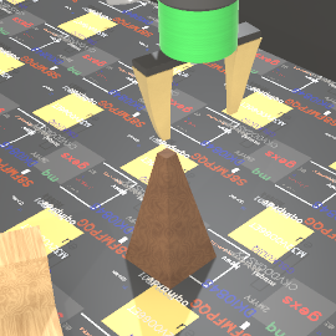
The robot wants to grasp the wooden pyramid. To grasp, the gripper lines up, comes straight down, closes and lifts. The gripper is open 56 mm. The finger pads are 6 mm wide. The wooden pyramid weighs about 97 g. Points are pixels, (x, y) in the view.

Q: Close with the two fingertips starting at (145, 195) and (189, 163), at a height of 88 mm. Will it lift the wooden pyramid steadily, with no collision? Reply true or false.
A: true
